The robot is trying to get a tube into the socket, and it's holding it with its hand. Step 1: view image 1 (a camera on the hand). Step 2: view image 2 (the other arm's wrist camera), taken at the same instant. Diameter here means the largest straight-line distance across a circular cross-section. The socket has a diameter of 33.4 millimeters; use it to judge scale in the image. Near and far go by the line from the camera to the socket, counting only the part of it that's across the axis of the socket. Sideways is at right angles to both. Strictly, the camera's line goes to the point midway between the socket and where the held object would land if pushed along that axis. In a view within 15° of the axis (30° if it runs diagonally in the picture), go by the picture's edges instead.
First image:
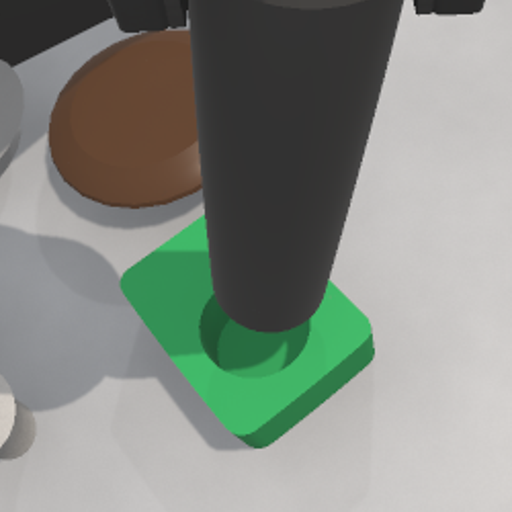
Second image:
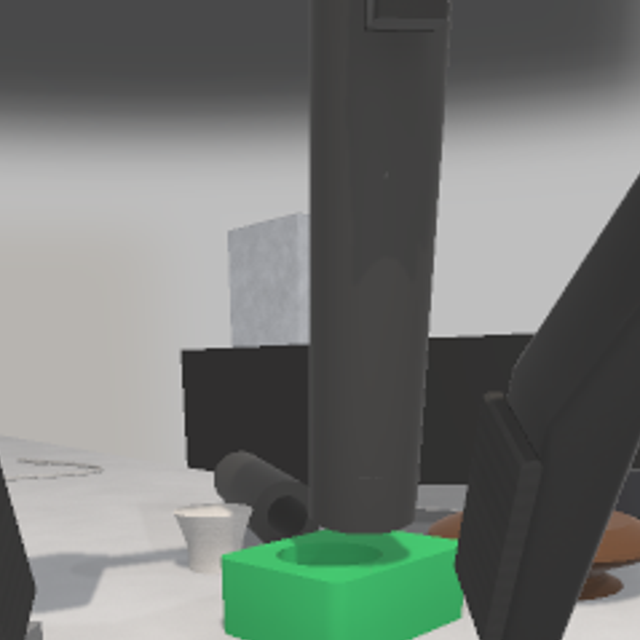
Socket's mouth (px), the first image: (254,325)
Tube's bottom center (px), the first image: (269,279)
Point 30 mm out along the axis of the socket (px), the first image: (231,287)
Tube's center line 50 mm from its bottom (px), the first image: (276,197)
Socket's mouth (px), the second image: (329,553)
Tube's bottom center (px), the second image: (362,513)
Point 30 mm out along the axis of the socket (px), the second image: (328,457)
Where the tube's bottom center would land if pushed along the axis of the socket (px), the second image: (361,557)
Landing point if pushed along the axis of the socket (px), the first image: (277,296)
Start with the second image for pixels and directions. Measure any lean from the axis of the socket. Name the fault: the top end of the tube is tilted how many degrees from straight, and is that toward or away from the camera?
12 degrees toward the camera
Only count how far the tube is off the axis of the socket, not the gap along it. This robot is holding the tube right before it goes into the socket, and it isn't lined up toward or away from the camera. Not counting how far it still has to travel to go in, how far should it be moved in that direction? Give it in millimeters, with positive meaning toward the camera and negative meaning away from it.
-5.0 mm
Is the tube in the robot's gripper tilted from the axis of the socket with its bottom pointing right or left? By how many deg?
Left, 1 degree
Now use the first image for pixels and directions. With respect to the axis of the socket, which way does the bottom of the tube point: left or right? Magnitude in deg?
Left, 10 degrees
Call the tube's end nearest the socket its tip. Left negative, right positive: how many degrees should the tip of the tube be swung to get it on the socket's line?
10°
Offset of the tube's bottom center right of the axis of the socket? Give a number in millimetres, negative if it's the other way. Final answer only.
10.1
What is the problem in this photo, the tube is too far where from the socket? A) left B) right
B
